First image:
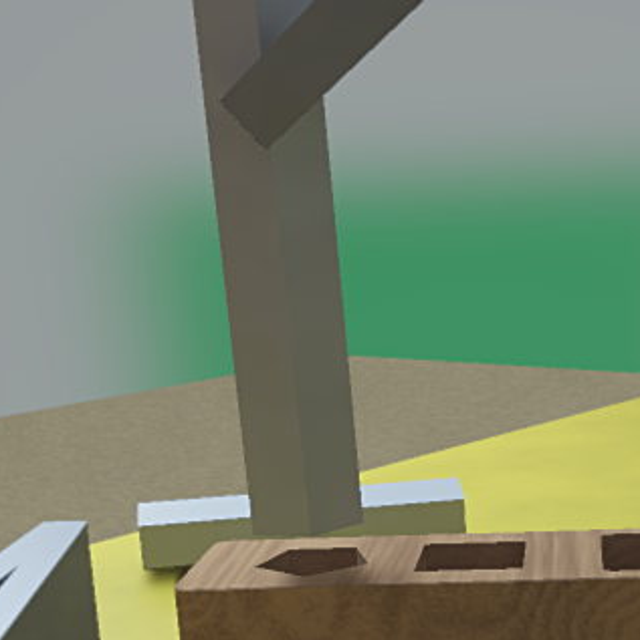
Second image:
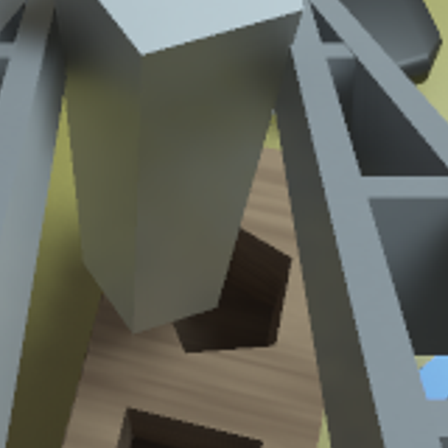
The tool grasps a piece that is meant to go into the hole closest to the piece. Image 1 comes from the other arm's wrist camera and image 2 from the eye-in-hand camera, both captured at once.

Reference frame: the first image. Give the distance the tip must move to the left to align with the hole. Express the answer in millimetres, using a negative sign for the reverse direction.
-0.9
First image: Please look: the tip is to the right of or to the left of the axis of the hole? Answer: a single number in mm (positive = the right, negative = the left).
-0.9
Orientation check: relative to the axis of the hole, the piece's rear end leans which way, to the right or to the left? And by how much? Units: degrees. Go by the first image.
1° left
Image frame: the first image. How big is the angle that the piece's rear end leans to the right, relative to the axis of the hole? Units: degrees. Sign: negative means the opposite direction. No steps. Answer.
-1
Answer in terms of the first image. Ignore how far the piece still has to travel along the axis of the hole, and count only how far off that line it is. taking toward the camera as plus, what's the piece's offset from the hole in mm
+12.6 mm
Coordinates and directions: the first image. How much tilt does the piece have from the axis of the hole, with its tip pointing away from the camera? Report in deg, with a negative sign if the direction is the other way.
-2
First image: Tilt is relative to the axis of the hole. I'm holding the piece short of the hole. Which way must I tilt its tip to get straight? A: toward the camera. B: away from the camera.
B
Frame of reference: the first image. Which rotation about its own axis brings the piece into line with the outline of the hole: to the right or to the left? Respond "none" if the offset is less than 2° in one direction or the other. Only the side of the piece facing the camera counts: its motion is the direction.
Left
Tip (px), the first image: (307, 525)
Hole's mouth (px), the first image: (314, 560)
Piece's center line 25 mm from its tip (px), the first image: (296, 417)
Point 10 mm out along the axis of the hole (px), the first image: (311, 520)
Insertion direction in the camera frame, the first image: [0.05, 0.96, 0.27]
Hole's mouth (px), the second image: (223, 287)
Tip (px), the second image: (156, 263)
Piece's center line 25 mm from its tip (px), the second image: (160, 222)
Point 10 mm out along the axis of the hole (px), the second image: (226, 274)
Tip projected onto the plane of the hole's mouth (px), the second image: (157, 279)
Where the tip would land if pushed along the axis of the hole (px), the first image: (311, 574)
